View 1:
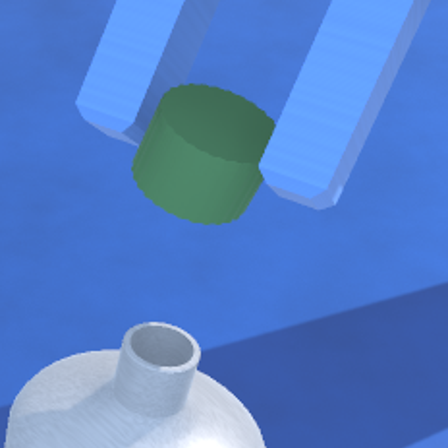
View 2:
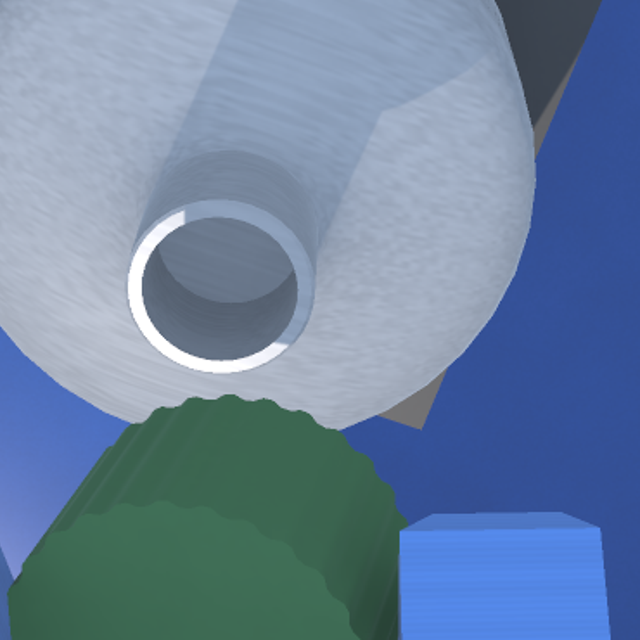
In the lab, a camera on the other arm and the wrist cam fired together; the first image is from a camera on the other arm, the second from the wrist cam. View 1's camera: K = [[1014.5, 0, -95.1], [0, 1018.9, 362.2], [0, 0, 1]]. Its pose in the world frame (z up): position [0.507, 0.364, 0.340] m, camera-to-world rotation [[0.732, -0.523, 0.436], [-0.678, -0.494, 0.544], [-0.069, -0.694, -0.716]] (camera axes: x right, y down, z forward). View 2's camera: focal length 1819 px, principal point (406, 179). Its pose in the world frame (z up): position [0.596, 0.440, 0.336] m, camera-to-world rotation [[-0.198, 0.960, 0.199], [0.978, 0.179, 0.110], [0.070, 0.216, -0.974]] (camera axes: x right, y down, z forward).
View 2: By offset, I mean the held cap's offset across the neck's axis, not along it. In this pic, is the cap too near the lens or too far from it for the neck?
Too far

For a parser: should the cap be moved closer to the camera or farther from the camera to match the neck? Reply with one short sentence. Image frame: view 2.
It should be moved closer to the camera.

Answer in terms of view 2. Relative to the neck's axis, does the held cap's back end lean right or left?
Left
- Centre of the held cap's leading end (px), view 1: (189, 183)
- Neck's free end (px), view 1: (161, 345)
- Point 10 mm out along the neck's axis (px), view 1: (172, 307)
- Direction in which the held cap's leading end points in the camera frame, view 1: [-0.20, 0.64, 0.74]
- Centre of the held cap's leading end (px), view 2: (245, 551)
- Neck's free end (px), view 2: (219, 290)
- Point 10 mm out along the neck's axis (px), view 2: (210, 340)
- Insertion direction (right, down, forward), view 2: [-0.02, -0.33, 0.94]
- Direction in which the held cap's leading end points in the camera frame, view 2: [0.18, -0.32, 0.93]
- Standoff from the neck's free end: 34.9 mm
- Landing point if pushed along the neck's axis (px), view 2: (270, 330)
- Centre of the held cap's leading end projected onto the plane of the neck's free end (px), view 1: (151, 328)
